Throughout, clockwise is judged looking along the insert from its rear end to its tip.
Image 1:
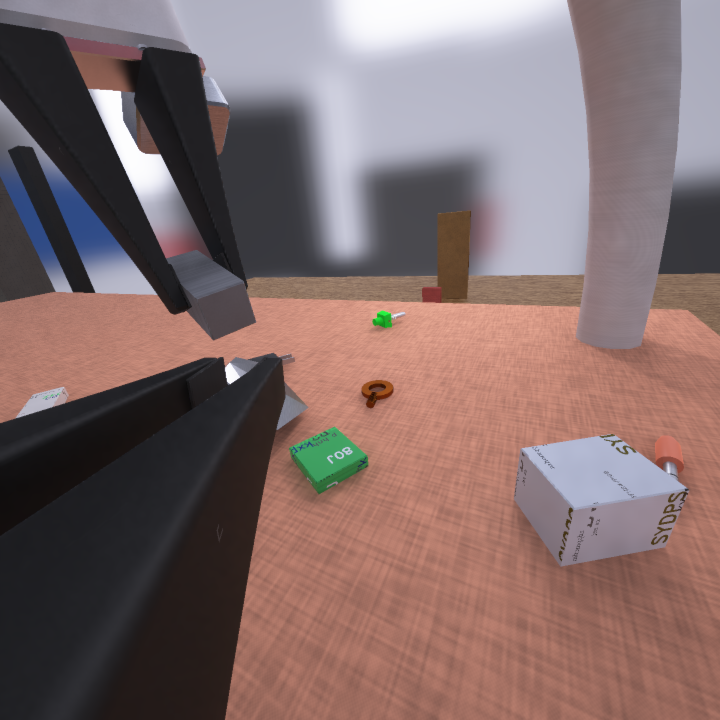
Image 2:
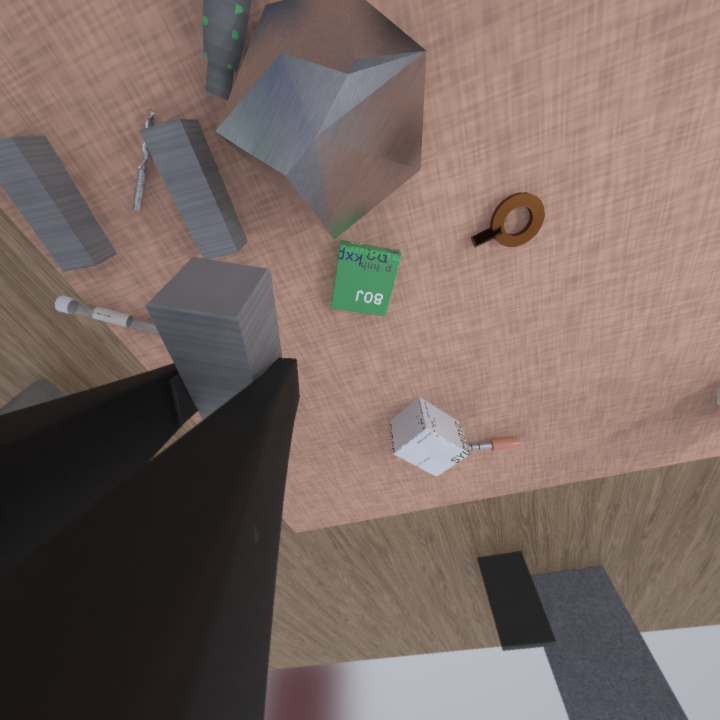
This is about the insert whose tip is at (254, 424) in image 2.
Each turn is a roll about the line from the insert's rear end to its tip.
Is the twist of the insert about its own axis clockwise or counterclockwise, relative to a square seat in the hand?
clockwise
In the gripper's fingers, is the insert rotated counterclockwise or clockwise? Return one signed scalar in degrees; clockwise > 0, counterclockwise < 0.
5.6
